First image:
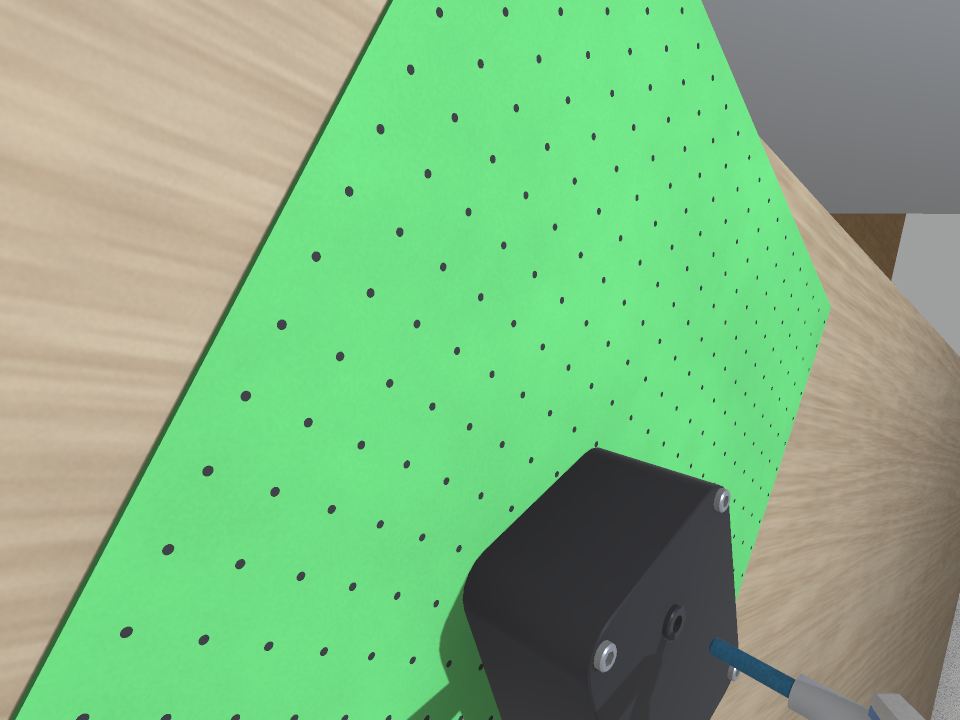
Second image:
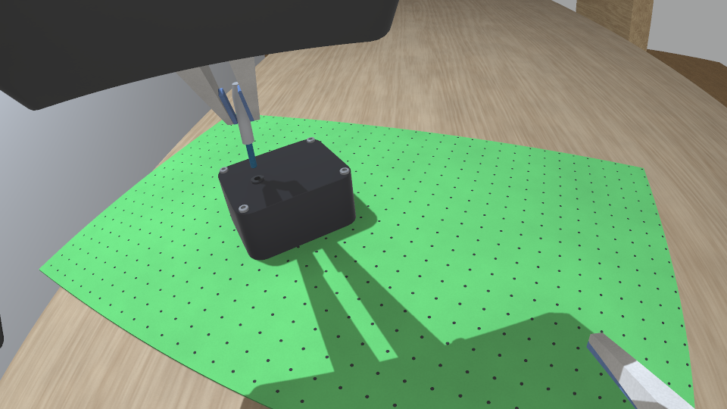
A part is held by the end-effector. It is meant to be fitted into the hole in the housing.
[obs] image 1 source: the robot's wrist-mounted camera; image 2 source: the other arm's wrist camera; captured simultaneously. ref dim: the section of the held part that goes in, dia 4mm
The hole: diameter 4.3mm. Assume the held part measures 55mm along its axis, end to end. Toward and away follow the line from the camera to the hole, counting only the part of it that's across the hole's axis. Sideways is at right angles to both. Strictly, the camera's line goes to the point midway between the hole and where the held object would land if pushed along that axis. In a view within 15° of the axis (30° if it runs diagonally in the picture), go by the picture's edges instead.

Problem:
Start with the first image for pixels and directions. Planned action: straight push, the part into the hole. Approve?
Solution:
Not yet. Tilt the part's tail end 3 deg up in the image, pivoting on its tip. Move the part 0.7 mm up in the image and 0.9 mm away from the camera. Then slide it straight in.
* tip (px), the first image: (712,644)
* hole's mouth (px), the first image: (677,624)
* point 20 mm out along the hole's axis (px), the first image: (764,666)
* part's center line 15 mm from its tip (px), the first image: (780,682)
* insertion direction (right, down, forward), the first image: [-0.71, -0.16, 0.69]
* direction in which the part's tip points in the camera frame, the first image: [-0.67, -0.20, 0.71]
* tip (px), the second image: (254,167)
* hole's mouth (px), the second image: (257,178)
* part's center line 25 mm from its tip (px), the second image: (246,131)
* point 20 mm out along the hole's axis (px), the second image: (250,150)
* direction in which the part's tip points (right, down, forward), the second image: [0.04, 0.78, 0.63]
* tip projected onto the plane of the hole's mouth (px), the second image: (257,179)
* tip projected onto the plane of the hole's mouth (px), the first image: (674,626)
